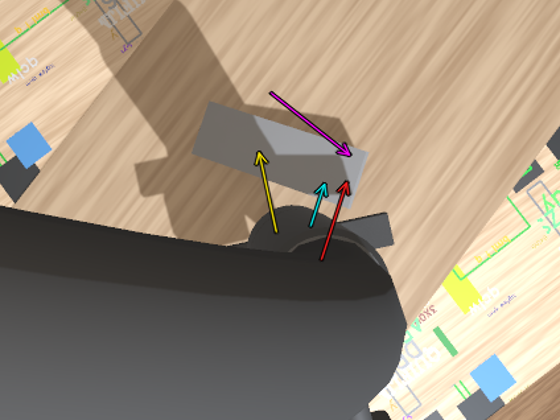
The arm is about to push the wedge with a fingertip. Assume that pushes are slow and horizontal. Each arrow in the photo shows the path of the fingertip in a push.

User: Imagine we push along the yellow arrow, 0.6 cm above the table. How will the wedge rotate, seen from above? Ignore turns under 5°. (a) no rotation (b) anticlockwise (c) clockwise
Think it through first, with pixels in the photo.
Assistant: The push goes from (276, 232) to (259, 153).
In the photo, it goes mostly up.
The center of mass is at (297, 159).
The push's line passes left of the center of mass.
Pushing up, left of the center of mass, turns it clockwise.
Answer: c
